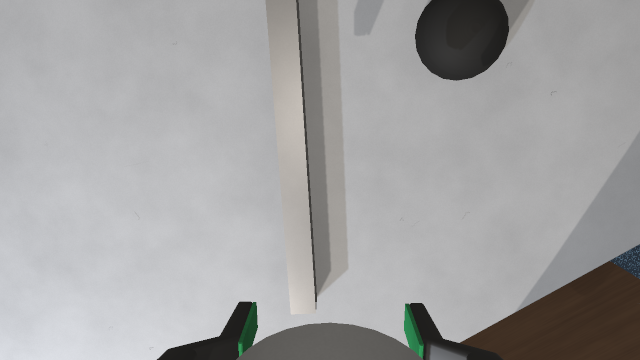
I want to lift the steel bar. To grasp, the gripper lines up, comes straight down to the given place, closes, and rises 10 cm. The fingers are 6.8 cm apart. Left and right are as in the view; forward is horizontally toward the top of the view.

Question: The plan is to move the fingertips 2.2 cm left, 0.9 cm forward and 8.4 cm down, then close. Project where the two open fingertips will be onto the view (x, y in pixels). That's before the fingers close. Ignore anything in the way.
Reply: [248, 230] and [349, 231]

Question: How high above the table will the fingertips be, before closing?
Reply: 2.7 cm

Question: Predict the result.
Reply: The fingers miss it, and close on air.
